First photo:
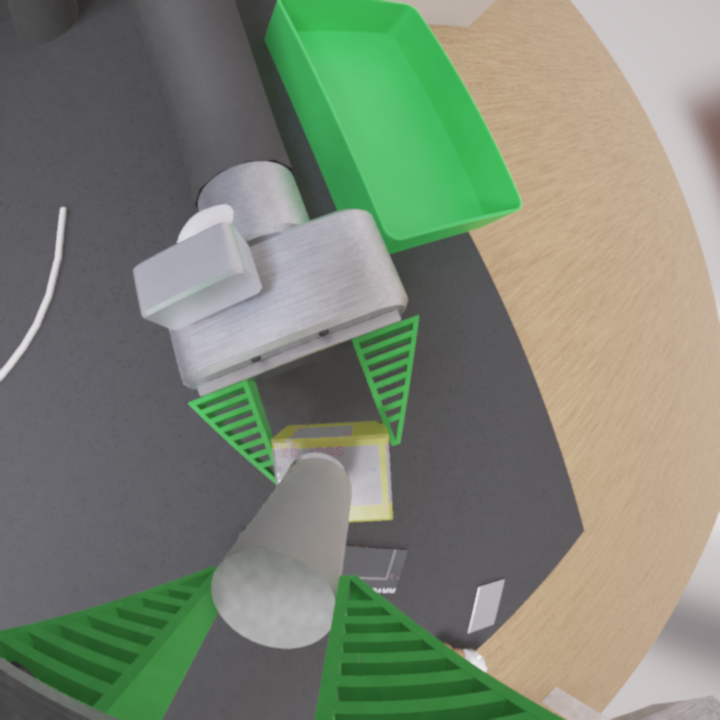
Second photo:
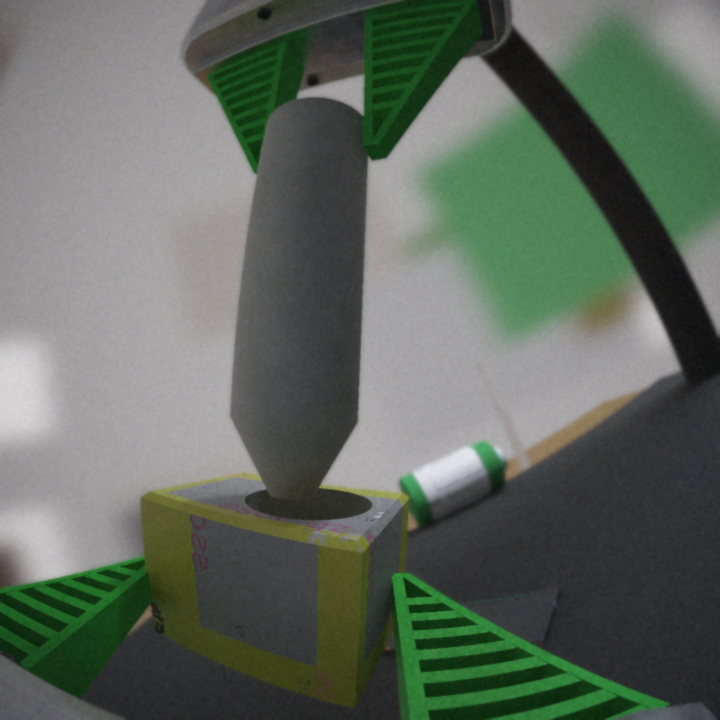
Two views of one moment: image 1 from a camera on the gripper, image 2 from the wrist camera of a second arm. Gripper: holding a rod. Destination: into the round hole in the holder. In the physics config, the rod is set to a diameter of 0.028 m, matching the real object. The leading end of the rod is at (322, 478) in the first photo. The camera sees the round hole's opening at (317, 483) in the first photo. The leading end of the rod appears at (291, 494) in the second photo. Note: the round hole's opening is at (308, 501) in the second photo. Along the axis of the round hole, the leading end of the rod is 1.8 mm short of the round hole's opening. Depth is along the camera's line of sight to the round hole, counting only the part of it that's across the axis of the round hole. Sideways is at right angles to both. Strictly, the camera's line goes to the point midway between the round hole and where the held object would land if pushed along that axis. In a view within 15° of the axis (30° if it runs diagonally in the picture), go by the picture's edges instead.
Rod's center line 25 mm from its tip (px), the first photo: (314, 498)
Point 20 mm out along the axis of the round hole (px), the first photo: (310, 499)
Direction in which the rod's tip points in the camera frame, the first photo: [0.03, -0.01, 1.00]
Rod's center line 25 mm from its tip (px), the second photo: (295, 381)
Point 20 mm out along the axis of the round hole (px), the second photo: (311, 413)
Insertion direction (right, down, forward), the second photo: [-0.04, 0.99, -0.12]
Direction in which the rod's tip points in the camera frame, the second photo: [-0.04, 0.99, -0.12]
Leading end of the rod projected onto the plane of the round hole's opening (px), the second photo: (291, 502)
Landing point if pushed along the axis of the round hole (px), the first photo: (322, 476)
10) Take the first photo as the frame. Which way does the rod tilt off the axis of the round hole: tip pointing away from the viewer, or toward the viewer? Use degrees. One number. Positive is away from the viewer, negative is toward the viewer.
0.0
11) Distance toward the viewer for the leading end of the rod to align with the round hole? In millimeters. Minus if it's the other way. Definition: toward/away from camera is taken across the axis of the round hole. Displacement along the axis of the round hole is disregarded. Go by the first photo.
-4
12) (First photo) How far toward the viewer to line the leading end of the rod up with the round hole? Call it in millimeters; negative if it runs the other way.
-4
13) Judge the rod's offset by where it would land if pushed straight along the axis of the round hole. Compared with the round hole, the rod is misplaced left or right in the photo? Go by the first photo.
Right
